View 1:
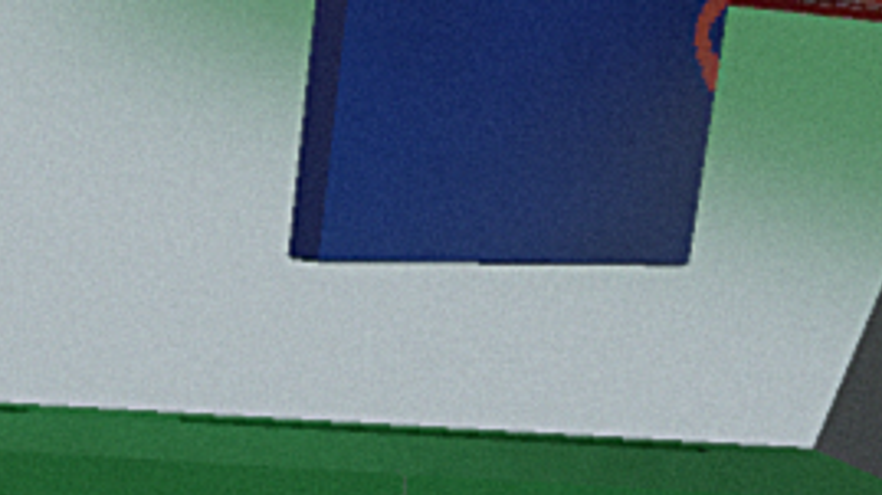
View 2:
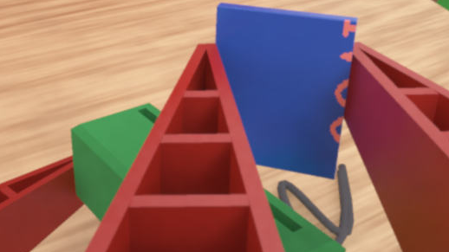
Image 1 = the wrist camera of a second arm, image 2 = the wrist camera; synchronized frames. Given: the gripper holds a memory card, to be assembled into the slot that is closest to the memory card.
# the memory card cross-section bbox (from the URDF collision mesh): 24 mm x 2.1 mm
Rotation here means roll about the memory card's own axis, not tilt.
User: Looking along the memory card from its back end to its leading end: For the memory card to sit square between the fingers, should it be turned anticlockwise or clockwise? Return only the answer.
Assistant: Anticlockwise
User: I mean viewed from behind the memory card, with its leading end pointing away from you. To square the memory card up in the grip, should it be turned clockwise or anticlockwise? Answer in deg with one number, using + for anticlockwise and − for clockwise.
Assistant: 21
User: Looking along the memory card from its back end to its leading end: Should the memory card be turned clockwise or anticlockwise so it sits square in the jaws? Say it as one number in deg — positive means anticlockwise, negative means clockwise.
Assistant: 21
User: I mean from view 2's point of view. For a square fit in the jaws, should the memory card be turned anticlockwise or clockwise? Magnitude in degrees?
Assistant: Anticlockwise, 21°
